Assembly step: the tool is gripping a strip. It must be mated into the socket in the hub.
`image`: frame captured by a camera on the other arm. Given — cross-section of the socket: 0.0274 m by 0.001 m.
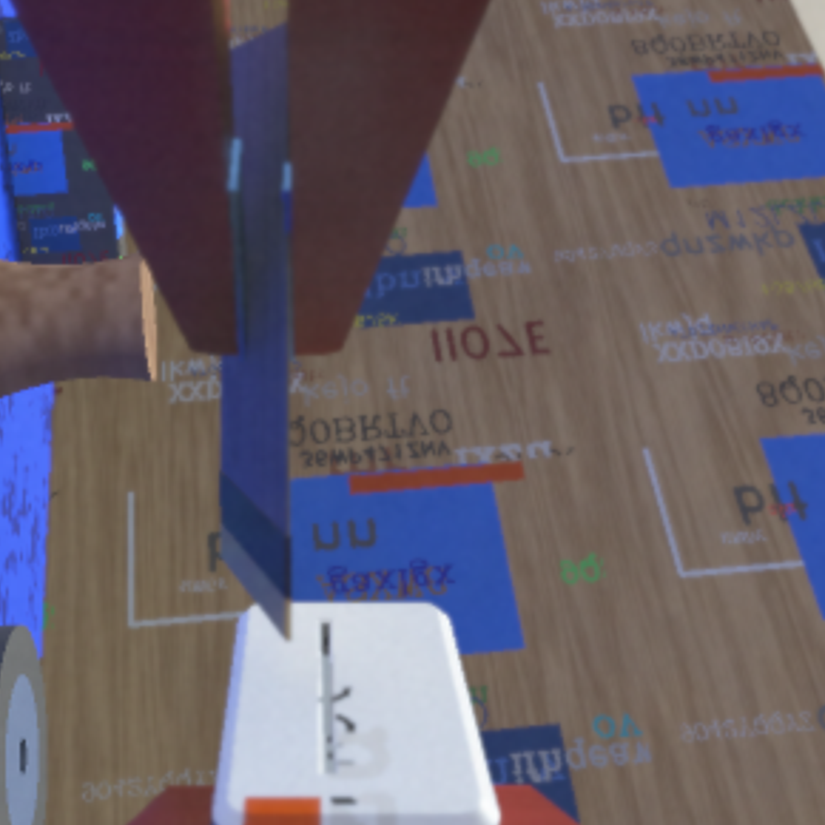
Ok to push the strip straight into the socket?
No. Swing the strip's rear end 6° toward the viewer, pivoting on its tip. Turn it 18° clockwise, as seen from its rear end. Shift the strip 7.4 mm to the right and 11.4 mm toward the viewer. Then guide it straight in.

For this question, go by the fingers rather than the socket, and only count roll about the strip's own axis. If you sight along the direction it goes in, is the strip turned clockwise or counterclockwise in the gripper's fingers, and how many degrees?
Counterclockwise, 18 degrees

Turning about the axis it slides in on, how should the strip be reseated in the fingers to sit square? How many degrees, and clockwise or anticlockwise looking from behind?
18 degrees clockwise
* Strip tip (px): (251, 594)
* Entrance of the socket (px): (326, 687)
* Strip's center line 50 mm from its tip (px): (250, 111)
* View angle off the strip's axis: 71°
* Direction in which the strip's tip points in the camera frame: [0.00, 1.00, 0.06]
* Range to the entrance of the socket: 11.8 cm
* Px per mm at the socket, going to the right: 10.5
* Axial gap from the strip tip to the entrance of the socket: 4.1 mm
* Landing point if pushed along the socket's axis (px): (252, 631)
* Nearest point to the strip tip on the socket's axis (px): (326, 646)
